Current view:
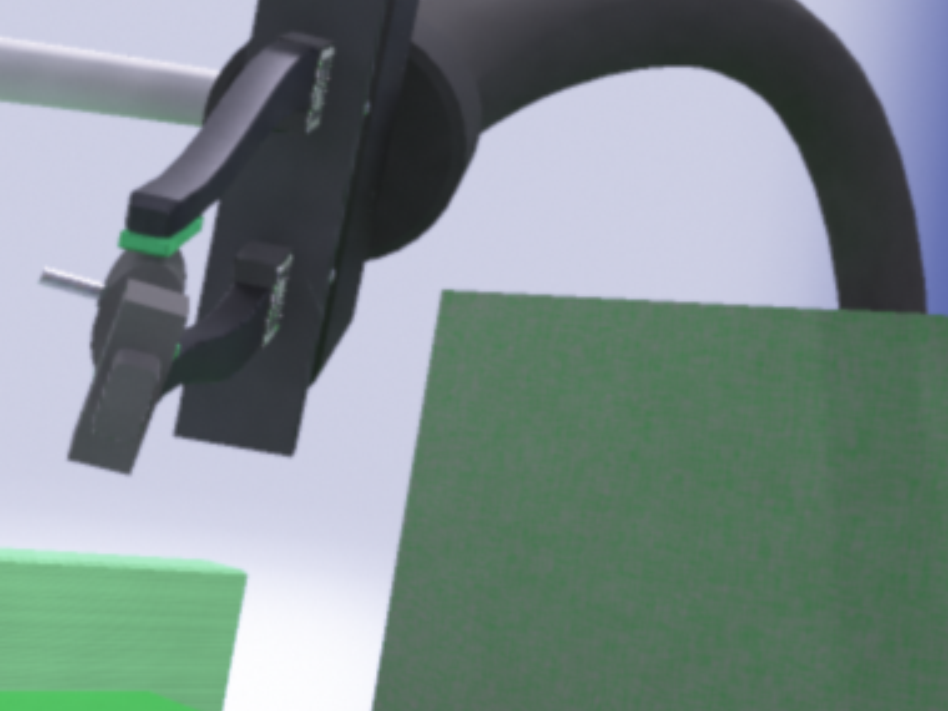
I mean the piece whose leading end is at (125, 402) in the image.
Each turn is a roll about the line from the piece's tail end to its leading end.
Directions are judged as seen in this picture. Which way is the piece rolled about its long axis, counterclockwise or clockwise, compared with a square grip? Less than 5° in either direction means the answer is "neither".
Clockwise
